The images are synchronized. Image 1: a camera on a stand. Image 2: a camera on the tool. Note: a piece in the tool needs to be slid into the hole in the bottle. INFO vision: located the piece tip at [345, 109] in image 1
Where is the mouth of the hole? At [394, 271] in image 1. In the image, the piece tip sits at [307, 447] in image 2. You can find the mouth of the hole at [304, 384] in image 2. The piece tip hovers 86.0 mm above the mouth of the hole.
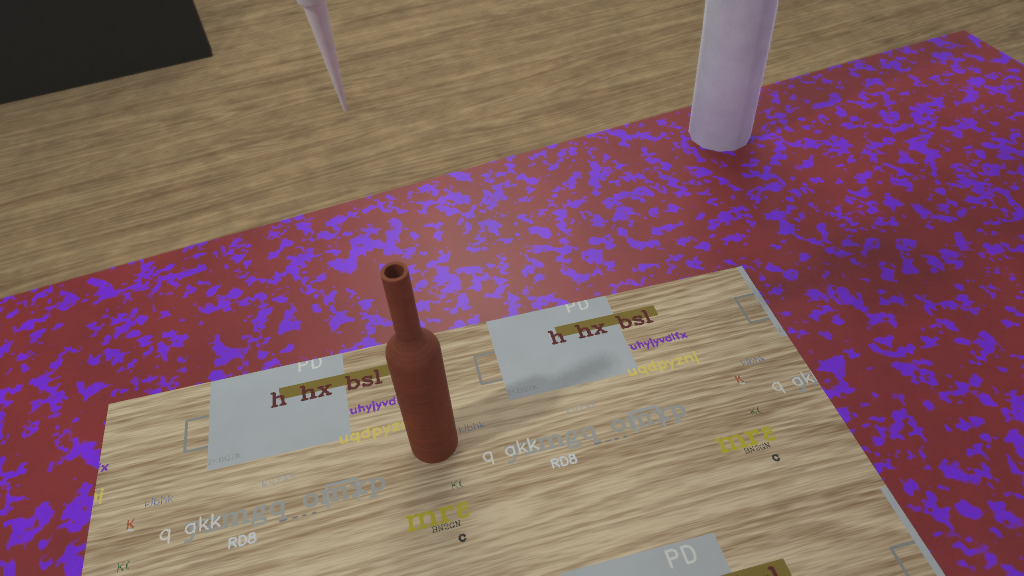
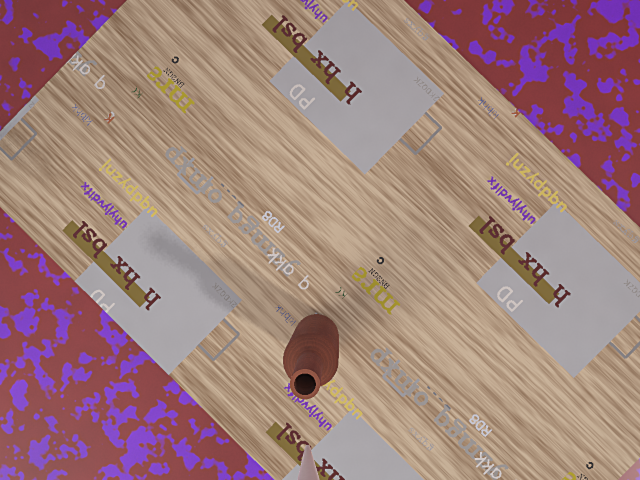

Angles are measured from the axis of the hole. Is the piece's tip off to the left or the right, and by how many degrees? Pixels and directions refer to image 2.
The left, 3°

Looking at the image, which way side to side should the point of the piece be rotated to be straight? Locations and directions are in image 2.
Right

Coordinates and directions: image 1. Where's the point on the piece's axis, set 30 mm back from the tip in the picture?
[322, 32]

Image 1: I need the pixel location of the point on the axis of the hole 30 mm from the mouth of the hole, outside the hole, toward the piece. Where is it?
[382, 220]

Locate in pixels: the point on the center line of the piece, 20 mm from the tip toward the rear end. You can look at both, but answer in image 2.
[308, 471]

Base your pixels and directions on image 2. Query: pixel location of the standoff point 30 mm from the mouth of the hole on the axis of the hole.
[300, 401]

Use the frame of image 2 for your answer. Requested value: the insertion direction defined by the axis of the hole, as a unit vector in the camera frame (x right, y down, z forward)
[0.03, 0.01, 1.00]

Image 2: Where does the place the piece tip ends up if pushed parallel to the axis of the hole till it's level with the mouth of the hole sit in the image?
[317, 383]

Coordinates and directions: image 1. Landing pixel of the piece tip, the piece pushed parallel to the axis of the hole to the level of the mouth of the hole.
[387, 278]
